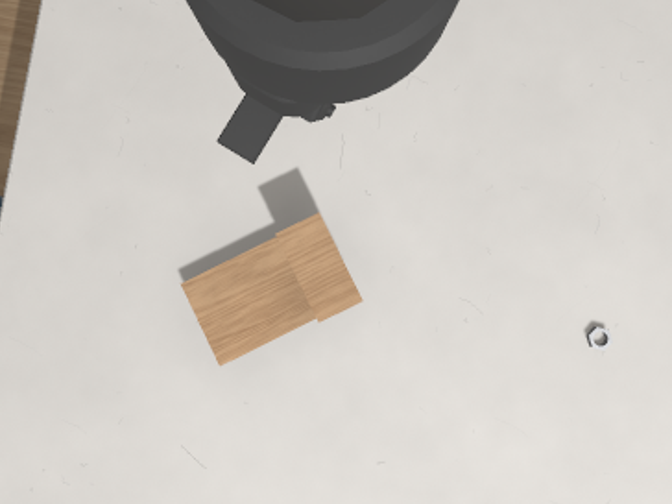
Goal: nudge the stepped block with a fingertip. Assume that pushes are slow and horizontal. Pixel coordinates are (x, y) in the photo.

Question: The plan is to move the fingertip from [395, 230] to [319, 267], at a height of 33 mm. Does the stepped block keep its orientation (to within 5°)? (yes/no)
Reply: yes
